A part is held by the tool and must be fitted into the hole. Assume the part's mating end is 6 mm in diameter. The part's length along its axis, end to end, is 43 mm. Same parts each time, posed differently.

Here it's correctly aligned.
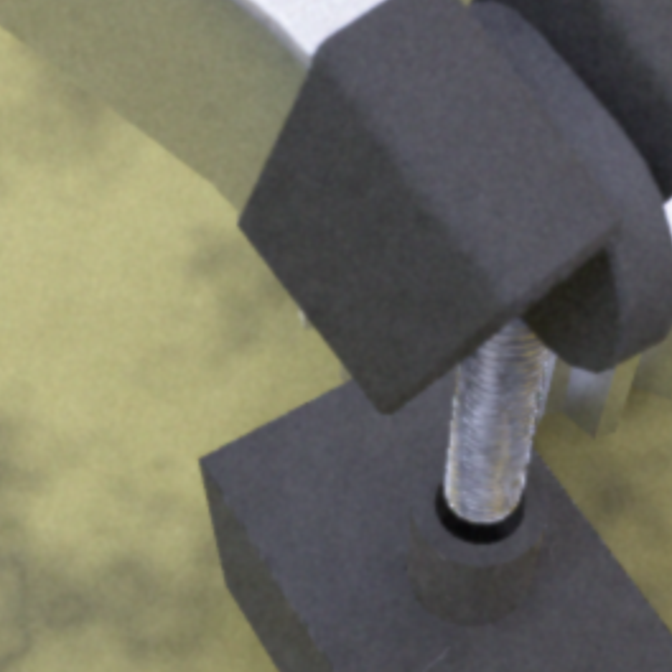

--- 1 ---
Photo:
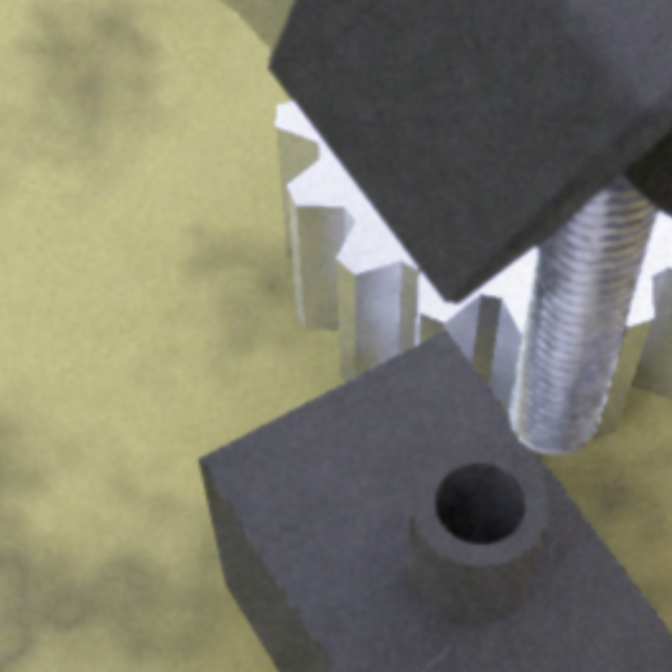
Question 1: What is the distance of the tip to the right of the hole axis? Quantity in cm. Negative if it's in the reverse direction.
0.39

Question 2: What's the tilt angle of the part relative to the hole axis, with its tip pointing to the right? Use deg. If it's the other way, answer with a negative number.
0

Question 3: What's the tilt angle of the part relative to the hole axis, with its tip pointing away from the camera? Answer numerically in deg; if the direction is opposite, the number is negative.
0
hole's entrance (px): (480, 503)
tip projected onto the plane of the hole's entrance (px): (523, 541)

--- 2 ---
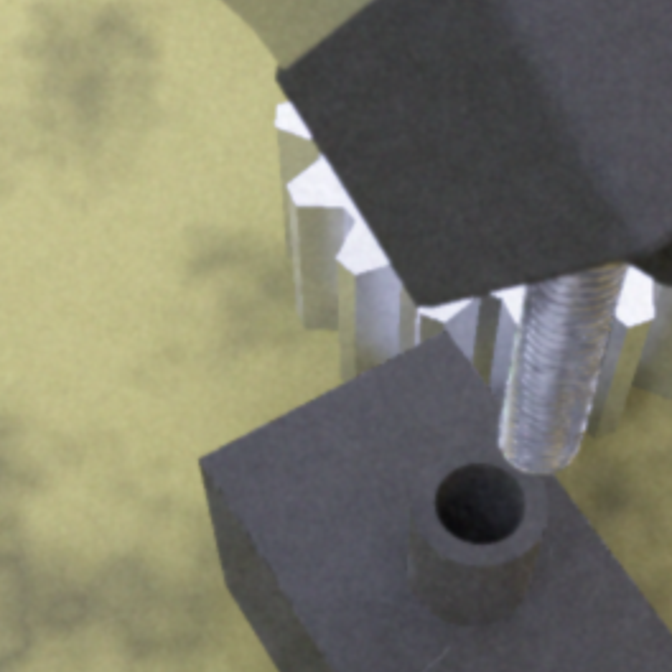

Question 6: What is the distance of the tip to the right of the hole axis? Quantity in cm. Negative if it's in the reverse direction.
0.34

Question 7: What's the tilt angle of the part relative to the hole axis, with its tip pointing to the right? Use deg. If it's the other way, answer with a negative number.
0

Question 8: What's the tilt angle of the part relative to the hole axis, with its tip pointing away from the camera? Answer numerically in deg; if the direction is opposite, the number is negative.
0
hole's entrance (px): (480, 503)
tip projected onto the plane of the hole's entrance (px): (523, 503)

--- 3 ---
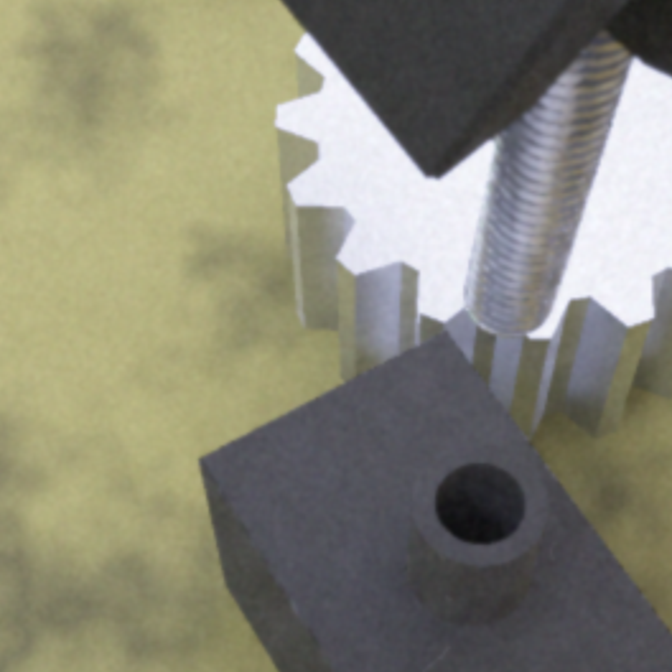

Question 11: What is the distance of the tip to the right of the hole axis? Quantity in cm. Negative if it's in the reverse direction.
-0.04

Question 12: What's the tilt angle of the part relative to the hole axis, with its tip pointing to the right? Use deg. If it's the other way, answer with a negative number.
-3

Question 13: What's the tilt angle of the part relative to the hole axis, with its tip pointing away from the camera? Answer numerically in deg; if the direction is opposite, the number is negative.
3
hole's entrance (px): (480, 503)
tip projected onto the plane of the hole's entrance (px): (480, 476)

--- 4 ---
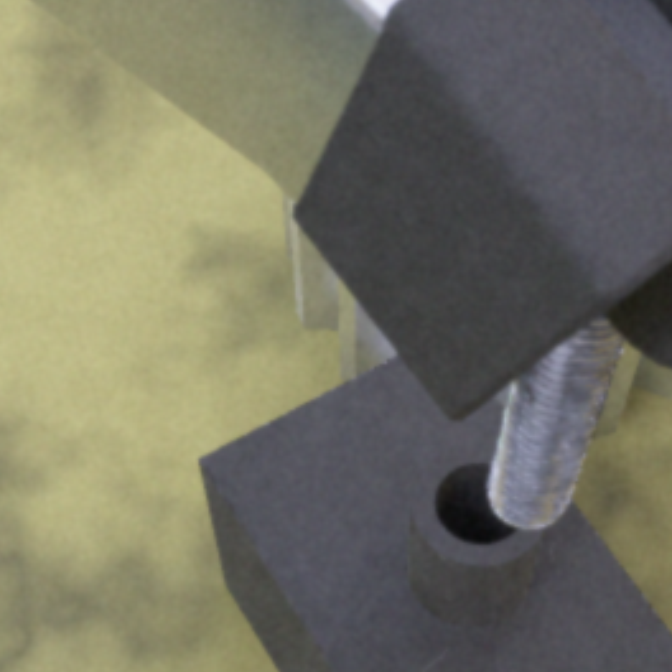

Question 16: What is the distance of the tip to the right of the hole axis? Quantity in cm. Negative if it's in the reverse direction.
0.34

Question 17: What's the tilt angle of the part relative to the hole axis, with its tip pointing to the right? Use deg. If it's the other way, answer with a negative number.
-2

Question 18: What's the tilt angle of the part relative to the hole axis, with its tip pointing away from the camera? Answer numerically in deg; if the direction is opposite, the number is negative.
0
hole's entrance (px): (480, 503)
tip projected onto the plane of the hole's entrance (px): (516, 545)

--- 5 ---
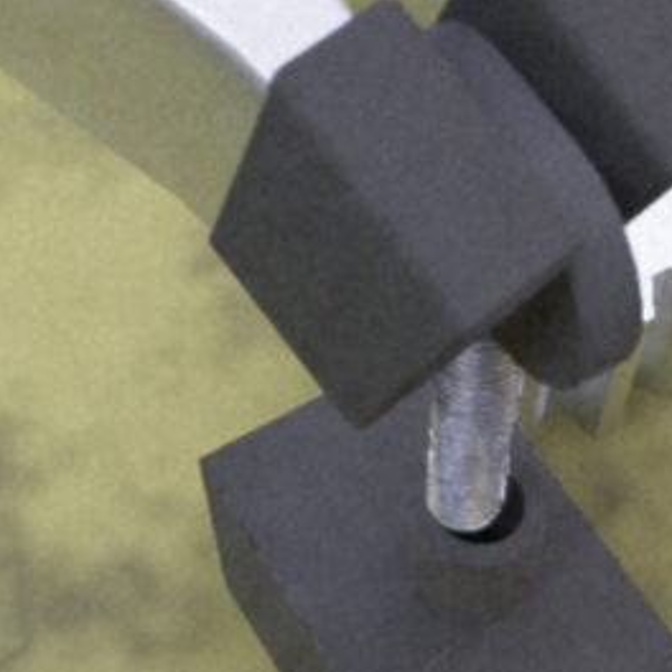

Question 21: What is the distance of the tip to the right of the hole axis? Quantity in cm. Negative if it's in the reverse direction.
-0.13

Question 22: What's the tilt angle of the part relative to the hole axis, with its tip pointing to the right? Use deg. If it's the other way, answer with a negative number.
1

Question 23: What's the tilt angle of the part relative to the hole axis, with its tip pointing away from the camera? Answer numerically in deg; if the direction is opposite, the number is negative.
1
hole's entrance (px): (480, 503)
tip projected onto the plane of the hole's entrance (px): (462, 507)

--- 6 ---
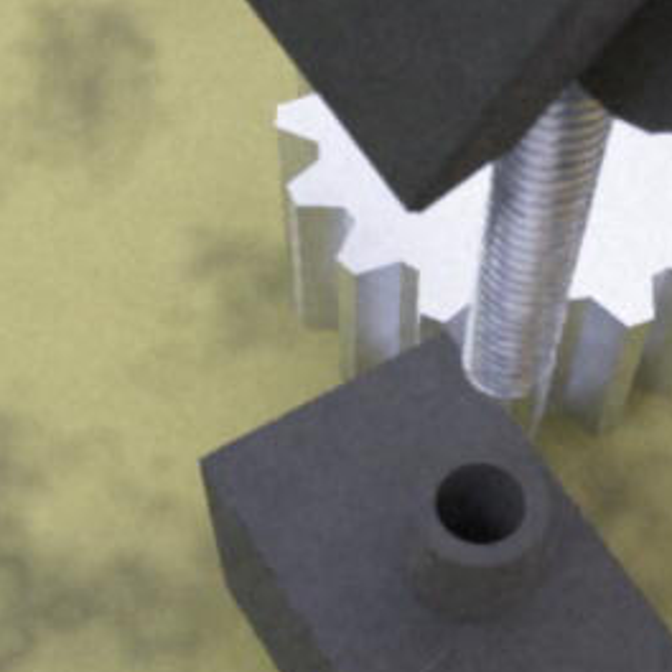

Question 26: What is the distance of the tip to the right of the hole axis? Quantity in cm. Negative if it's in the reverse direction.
0.02

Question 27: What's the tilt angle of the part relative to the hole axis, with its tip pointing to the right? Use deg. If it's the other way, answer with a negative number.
-1

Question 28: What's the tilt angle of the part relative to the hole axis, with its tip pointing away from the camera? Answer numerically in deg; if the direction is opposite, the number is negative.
-1
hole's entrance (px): (480, 503)
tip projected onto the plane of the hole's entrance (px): (481, 505)

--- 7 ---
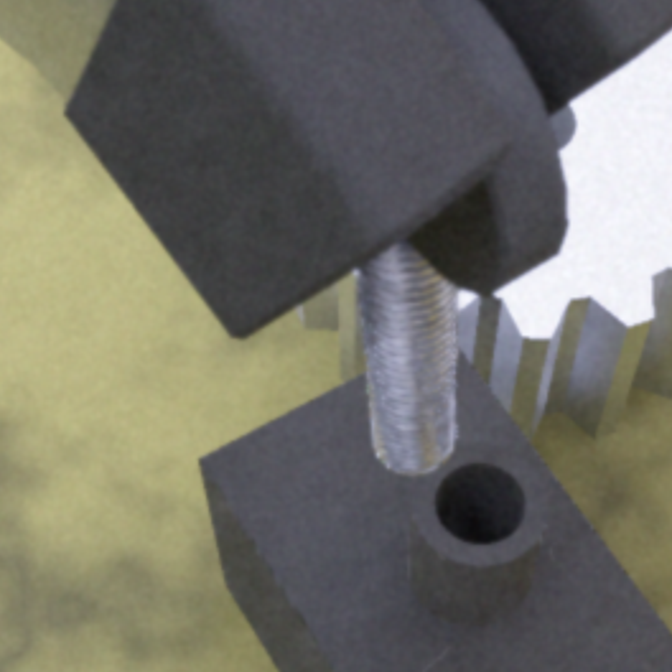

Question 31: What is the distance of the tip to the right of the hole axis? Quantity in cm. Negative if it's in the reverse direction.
-0.54

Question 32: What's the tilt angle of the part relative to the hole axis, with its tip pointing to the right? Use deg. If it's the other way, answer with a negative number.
2

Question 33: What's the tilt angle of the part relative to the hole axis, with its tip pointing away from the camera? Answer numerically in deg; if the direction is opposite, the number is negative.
2
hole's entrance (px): (480, 503)
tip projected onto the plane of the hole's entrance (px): (409, 515)
